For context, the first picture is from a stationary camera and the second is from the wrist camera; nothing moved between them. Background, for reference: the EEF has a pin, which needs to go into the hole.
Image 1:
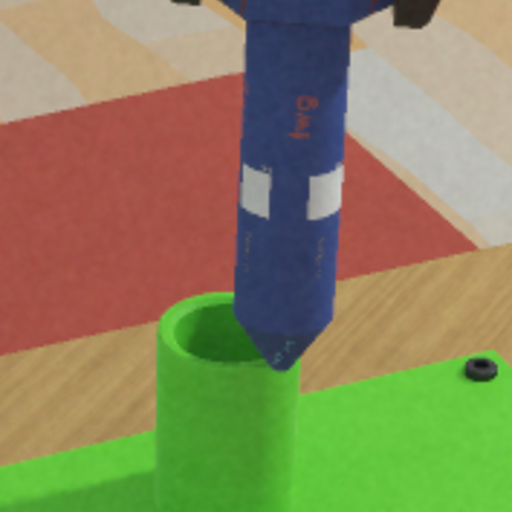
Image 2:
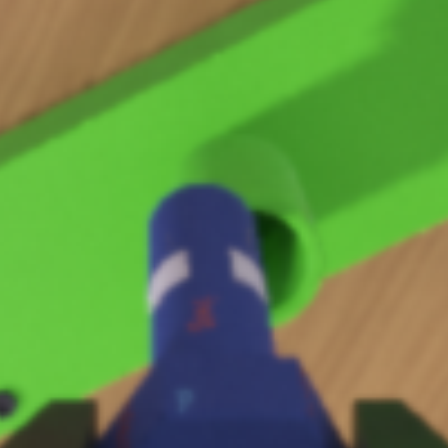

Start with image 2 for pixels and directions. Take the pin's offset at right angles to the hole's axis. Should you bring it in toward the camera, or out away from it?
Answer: Out away from it
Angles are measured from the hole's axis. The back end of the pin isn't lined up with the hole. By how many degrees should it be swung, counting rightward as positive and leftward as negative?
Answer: +1.8°
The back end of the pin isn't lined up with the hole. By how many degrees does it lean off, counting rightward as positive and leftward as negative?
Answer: -1.8°
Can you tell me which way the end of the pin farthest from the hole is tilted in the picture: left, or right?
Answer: Left
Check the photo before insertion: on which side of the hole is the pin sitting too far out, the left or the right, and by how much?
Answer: The left, 5.4 mm
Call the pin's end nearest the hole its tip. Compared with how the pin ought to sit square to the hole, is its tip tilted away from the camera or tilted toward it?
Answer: Toward it
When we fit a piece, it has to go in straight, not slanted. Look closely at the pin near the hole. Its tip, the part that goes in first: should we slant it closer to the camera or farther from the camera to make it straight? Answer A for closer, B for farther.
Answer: B
